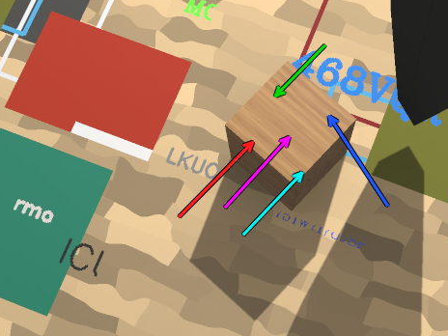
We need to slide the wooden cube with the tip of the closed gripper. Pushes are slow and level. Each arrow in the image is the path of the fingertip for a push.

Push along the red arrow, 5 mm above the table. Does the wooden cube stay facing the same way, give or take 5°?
No
